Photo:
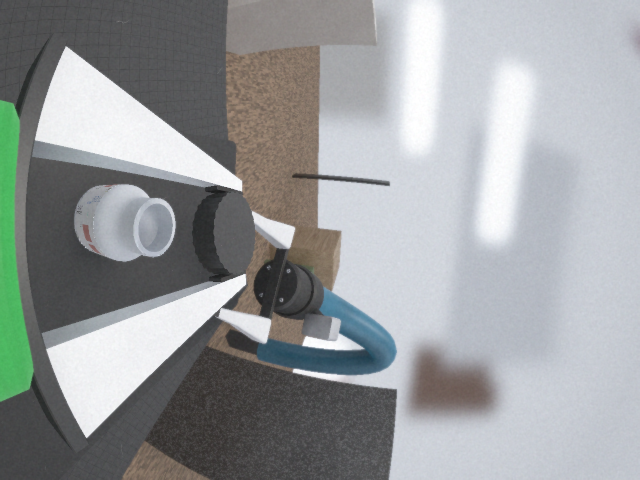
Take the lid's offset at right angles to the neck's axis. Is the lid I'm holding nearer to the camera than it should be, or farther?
It's farther than it should be.
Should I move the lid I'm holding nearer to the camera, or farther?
I should move it nearer.
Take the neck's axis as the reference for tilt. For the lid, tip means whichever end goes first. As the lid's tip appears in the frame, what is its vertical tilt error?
Tip tilted down
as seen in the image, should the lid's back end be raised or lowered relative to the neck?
it should be lowered.
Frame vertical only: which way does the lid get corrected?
Toward the bottom
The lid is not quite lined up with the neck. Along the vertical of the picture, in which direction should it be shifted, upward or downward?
Downward
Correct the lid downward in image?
Yes
